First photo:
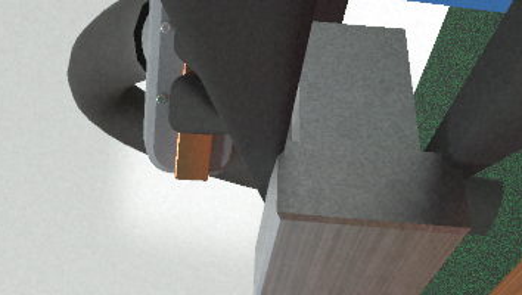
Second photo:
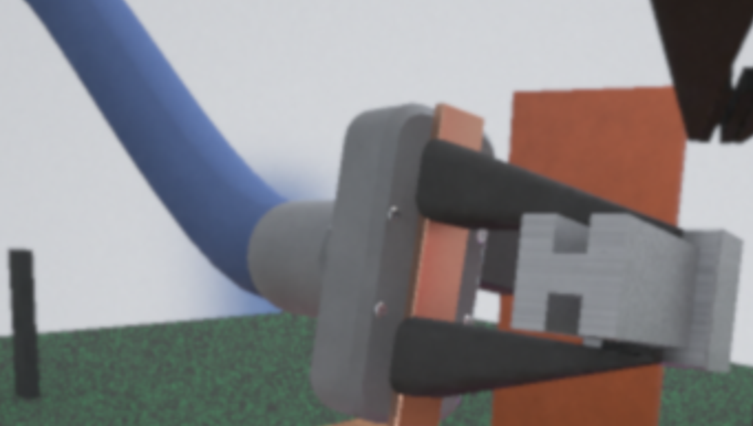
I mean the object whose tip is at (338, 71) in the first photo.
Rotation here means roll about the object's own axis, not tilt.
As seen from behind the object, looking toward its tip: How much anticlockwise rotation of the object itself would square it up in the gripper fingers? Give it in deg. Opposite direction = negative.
3

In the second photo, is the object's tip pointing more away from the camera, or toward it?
Toward
